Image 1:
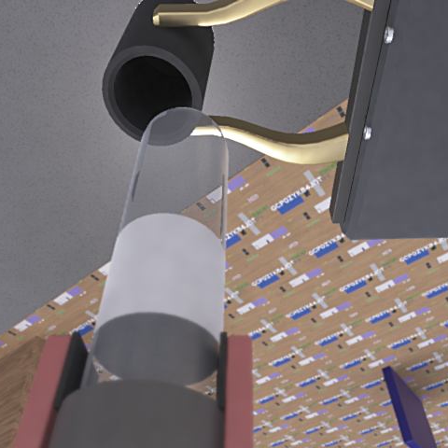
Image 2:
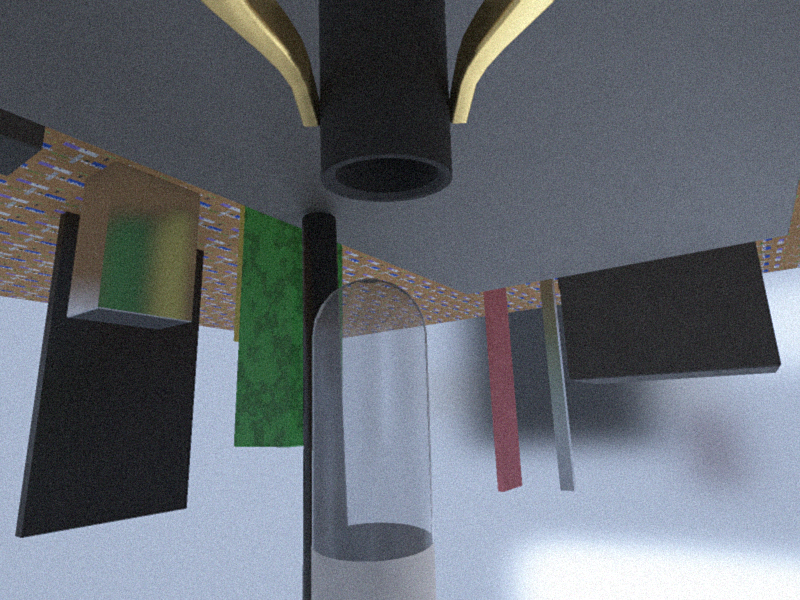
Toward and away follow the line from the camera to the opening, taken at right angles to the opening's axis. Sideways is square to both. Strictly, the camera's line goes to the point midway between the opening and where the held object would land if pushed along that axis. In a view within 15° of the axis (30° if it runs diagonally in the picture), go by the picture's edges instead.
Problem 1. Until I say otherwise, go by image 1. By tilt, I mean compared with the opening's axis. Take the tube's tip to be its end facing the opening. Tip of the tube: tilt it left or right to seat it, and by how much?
Right by 2°
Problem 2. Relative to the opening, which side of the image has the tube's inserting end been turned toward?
Left
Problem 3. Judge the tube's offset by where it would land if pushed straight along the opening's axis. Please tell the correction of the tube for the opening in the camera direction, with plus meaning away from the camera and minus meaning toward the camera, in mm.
+10.2 mm
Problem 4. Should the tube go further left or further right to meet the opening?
left
